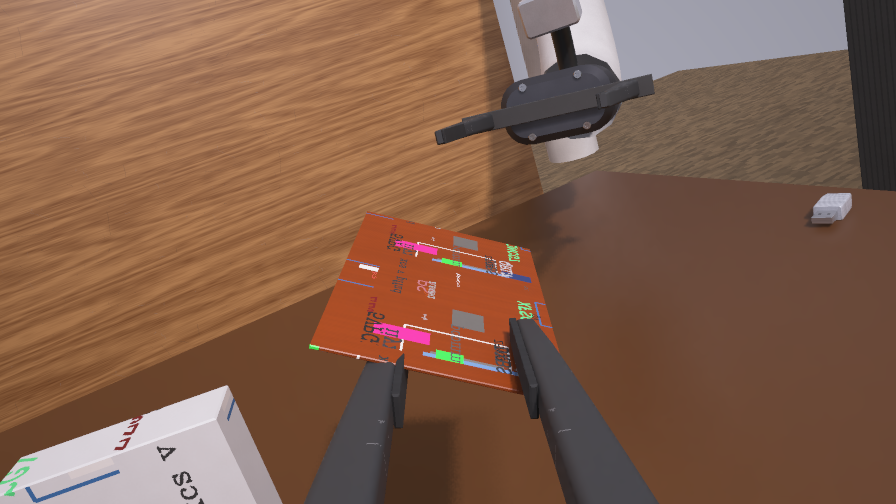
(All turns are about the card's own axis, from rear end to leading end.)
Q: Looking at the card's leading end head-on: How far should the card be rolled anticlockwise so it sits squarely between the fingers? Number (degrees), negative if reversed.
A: -17
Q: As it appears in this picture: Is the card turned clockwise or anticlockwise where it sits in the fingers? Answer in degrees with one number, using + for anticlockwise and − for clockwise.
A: -17
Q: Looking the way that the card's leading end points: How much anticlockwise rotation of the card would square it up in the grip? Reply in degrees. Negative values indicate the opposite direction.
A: 17
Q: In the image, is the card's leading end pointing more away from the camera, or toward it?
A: away
